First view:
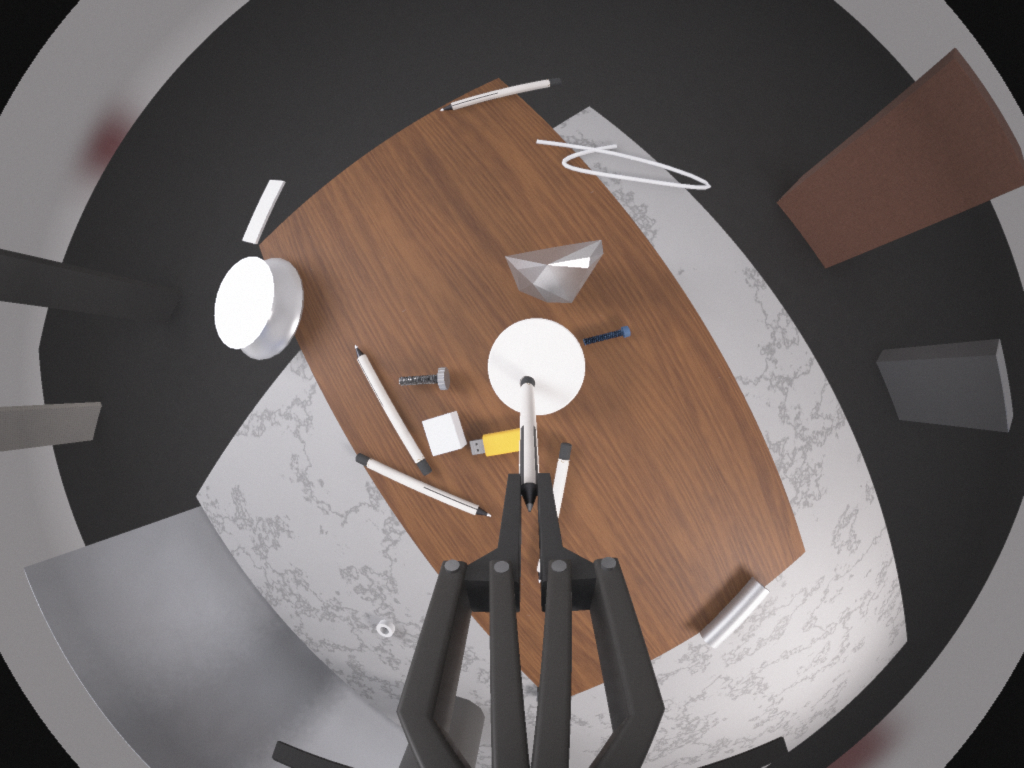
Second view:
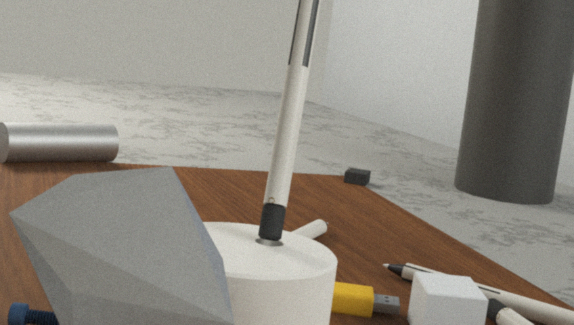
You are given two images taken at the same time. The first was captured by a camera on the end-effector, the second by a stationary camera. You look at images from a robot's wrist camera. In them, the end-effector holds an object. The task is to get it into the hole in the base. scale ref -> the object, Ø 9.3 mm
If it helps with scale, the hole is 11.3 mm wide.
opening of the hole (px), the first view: (527, 383)
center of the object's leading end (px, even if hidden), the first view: (527, 381)
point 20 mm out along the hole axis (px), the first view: (526, 383)
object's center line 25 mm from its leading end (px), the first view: (527, 396)
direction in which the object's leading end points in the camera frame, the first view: [0.03, -0.39, 0.92]
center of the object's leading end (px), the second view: (269, 239)
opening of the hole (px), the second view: (269, 242)
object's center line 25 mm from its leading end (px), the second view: (279, 177)
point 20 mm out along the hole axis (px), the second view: (275, 192)
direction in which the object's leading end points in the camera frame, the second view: [-0.16, 0.96, -0.22]
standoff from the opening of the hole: 1.6 mm
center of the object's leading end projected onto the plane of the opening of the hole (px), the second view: (268, 242)
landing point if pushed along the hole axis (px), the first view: (527, 381)
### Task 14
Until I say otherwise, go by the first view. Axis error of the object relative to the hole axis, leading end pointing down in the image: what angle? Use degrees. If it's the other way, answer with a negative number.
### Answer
-23
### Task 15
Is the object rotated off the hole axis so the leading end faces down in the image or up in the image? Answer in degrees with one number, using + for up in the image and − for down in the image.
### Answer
23
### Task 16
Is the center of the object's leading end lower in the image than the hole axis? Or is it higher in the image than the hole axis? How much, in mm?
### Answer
1.4 mm higher
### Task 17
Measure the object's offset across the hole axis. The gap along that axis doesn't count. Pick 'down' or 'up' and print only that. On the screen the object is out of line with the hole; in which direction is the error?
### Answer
up
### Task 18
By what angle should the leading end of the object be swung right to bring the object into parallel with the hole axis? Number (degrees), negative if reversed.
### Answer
3
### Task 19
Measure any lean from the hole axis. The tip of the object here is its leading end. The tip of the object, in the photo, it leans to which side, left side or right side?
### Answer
left
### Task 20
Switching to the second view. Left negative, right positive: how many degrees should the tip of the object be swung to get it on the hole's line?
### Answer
3°
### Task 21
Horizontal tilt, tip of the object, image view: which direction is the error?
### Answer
Left
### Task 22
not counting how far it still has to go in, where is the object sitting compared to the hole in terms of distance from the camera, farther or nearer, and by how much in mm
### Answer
nearer, 1.3 mm
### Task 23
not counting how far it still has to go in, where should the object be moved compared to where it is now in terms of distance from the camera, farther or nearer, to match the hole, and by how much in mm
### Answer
farther, 1.3 mm
